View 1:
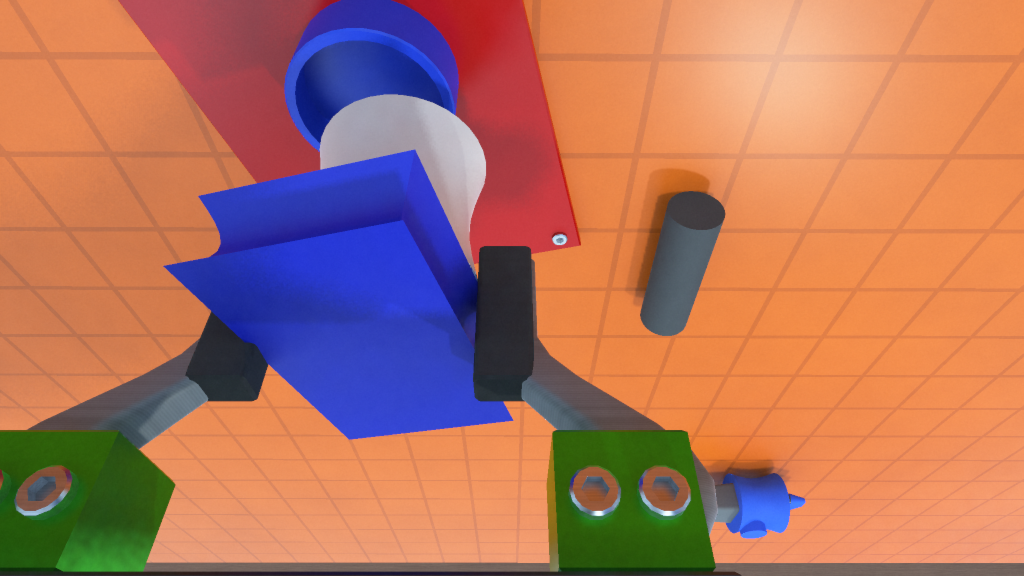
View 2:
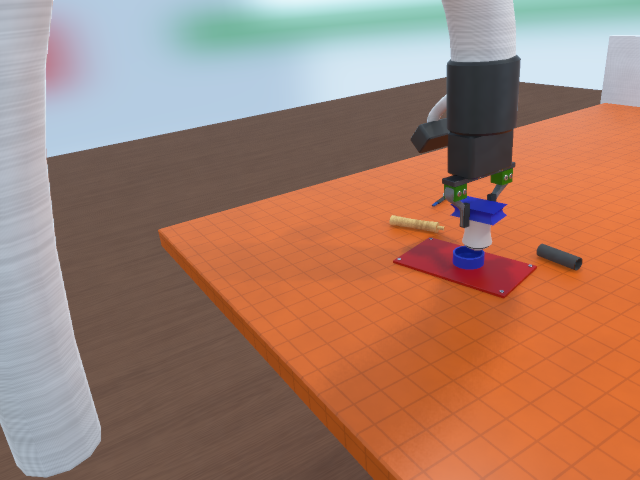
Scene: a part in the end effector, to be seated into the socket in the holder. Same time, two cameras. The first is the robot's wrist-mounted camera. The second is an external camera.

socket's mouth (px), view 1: [371, 110]
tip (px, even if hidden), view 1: [408, 141]
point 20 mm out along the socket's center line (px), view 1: [355, 171]
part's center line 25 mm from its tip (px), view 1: [393, 224]
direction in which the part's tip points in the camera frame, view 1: [0.00, -0.77, 0.63]
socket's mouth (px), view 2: [468, 252]
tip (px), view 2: [476, 247]
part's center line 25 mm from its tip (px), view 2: [477, 228]
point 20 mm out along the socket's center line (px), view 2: [469, 236]
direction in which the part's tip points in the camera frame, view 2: [0.08, 0.90, 0.42]
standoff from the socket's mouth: 4.5 mm
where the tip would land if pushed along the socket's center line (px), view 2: [476, 251]
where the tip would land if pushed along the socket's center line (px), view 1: [411, 129]

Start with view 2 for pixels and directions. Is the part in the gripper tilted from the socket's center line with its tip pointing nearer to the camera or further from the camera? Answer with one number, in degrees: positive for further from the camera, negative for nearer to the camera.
0.3

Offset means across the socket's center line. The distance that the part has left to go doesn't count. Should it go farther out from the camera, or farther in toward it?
Farther in toward the camera, 2.7 mm.

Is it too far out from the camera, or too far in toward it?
Too far out from the camera, 2.7 mm.

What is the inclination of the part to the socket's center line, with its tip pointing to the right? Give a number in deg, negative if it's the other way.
-0.1

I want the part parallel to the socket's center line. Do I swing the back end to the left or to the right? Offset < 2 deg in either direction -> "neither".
neither

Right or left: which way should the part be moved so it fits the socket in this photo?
left

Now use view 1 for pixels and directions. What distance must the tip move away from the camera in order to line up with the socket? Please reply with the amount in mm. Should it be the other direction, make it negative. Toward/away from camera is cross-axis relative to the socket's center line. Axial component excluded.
-1.9

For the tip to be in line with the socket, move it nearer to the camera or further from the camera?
nearer
